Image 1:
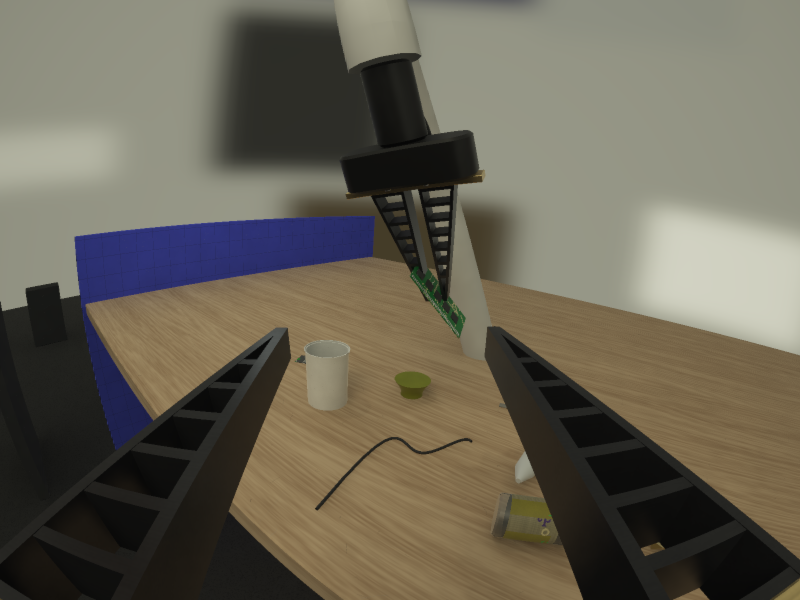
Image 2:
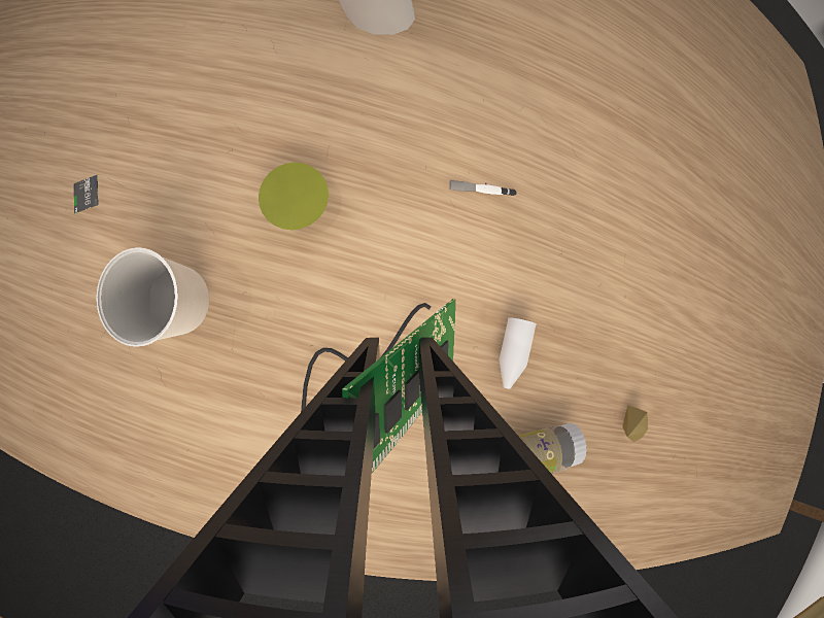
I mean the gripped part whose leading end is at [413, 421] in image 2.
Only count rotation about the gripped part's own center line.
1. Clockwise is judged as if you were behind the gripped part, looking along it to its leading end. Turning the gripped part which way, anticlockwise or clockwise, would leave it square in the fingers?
anticlockwise
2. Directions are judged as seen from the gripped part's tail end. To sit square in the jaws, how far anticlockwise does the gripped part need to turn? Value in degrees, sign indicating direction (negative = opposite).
26
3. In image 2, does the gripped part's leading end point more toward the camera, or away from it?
away
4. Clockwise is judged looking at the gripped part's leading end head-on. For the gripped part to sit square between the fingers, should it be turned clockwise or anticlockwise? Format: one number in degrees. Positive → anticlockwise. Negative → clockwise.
-26
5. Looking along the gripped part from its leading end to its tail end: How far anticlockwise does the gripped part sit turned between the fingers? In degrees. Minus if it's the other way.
26
